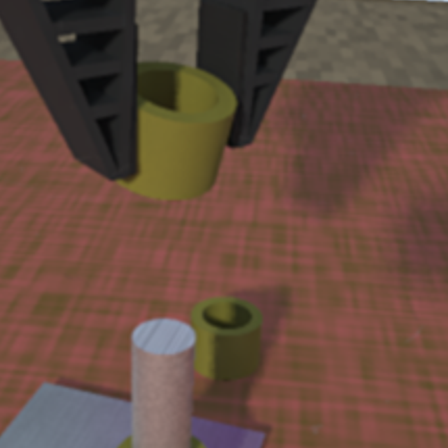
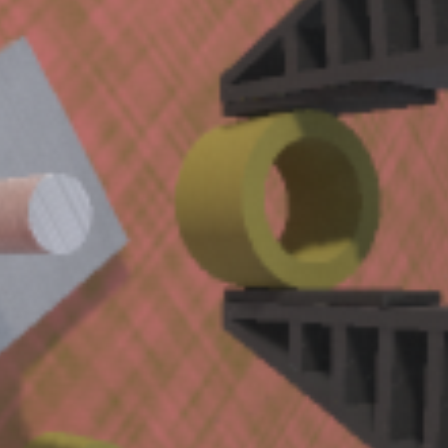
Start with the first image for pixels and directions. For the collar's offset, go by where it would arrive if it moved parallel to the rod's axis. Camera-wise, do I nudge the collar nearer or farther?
nearer
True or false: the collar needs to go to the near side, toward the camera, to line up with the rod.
True
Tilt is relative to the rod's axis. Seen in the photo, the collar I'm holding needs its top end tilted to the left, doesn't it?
Yes
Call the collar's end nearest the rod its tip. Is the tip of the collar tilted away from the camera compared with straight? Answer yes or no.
yes
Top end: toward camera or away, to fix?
away
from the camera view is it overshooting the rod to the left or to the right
to the left
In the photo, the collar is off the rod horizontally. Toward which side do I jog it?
The right side
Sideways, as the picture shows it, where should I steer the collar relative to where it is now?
Further right
